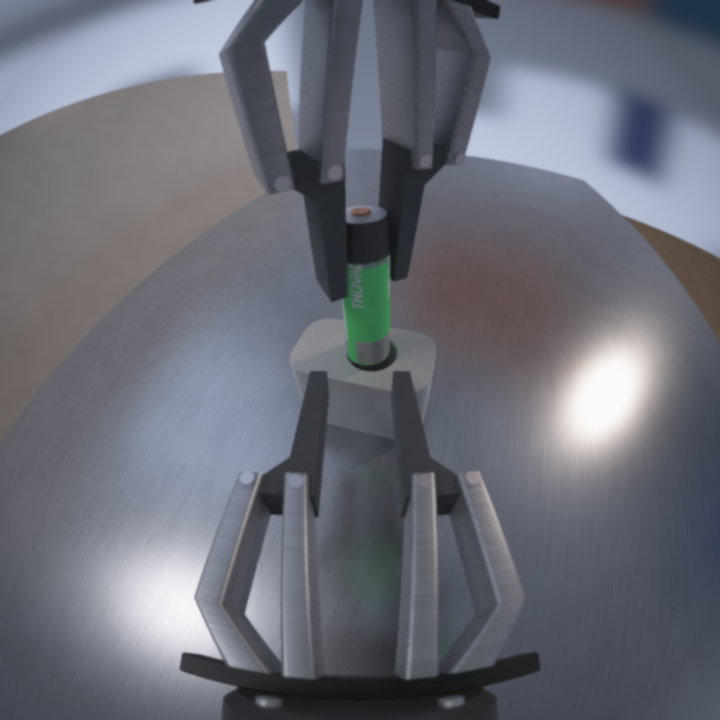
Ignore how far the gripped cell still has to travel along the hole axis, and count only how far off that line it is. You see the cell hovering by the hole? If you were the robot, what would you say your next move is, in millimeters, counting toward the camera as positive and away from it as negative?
+1.4 mm

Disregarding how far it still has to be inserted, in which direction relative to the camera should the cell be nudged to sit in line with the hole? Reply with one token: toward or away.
toward

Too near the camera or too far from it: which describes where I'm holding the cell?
Too far from it.

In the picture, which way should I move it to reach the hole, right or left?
right

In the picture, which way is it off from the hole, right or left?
left

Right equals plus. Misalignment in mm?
-1.9 mm
